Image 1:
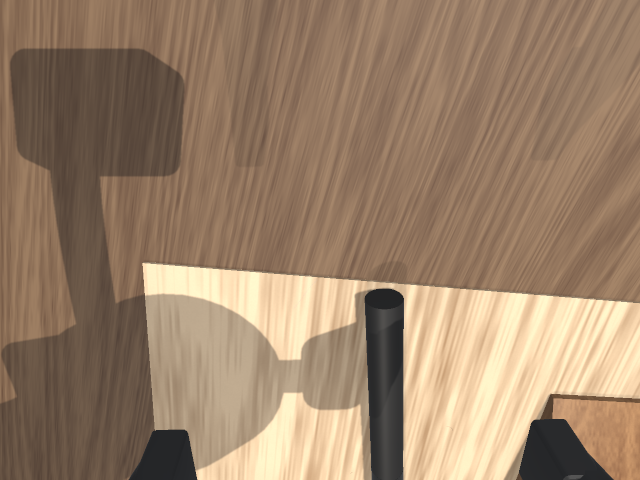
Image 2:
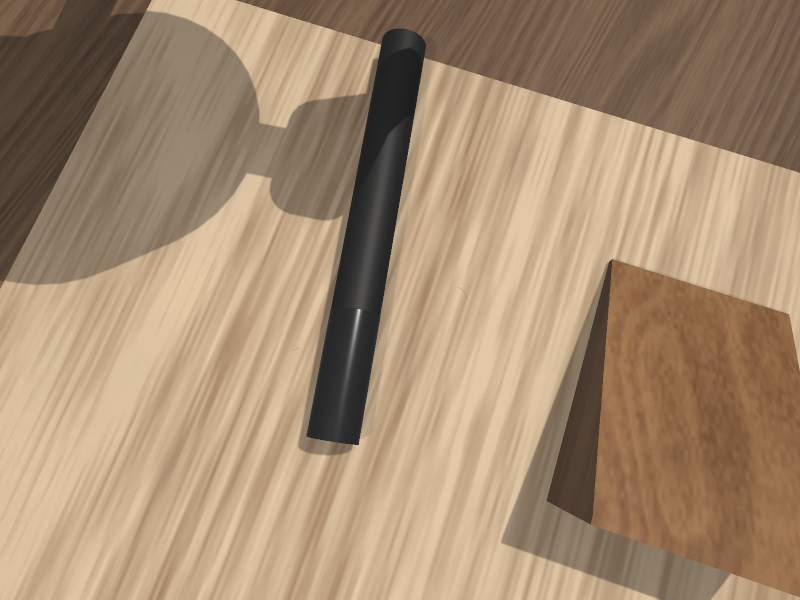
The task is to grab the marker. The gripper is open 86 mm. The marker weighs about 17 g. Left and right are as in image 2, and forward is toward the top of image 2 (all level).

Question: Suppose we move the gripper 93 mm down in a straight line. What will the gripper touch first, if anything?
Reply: The table
